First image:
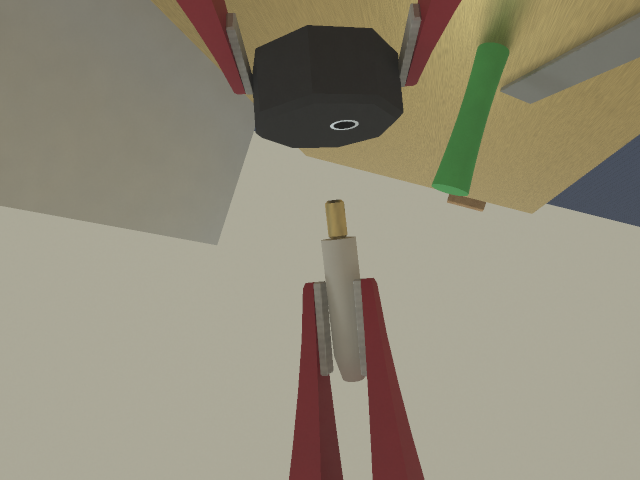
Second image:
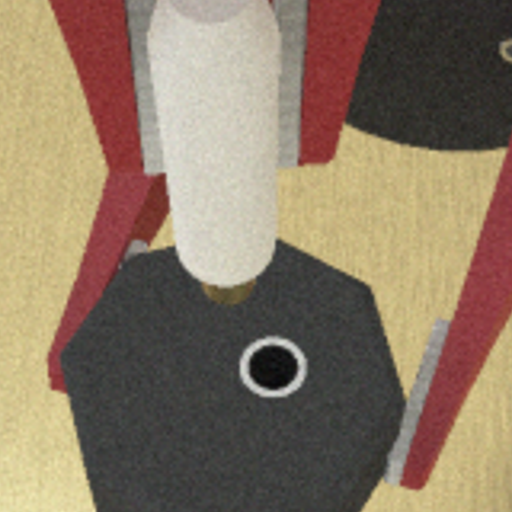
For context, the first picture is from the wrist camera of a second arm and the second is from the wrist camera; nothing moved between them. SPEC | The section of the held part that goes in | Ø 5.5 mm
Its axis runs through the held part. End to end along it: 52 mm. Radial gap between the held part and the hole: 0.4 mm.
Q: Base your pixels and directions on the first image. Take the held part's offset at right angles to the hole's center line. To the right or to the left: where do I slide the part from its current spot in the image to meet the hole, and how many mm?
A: To the right, 4.6 mm
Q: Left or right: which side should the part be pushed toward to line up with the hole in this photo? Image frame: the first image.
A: right
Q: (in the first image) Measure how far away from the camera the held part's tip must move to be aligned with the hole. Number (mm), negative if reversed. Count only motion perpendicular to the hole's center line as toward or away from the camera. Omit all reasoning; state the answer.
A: -2.4
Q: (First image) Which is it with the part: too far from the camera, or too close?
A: Too far from the camera, 2.4 mm.
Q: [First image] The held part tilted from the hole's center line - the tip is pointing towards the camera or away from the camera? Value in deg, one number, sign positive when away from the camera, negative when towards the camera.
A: -7.9
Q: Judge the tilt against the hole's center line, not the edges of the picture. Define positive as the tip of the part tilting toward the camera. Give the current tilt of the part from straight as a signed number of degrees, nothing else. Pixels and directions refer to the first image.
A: 7.9
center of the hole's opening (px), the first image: (344, 124)
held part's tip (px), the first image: (334, 200)
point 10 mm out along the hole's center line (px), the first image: (347, 159)
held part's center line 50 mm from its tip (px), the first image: (353, 371)
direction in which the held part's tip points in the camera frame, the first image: [-0.11, -0.99, -0.06]
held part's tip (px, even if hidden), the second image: (228, 283)
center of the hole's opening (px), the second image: (273, 367)
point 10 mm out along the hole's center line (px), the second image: (274, 325)
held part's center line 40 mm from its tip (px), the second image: (215, 75)
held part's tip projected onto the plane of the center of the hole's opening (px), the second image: (231, 375)
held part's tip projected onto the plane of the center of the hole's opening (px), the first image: (328, 129)
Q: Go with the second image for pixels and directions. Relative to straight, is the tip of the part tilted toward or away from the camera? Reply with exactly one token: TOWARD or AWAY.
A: AWAY
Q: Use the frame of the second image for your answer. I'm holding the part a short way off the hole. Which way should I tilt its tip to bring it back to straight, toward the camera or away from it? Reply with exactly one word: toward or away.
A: toward
